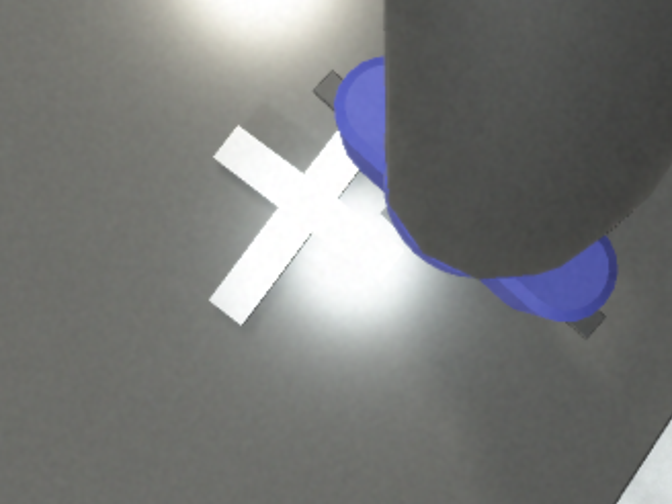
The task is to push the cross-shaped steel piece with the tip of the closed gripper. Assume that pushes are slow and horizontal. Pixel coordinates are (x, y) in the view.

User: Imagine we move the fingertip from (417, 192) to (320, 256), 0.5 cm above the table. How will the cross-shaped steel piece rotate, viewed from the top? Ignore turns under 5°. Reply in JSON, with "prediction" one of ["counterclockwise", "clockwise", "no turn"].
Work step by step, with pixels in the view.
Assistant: In the view, it goes mostly left.
The center of mass is at (308, 203).
The push's line passes below the center of mass.
Pushing left, below the center of mass, turns it clockwise.
Answer: {"prediction": "clockwise"}
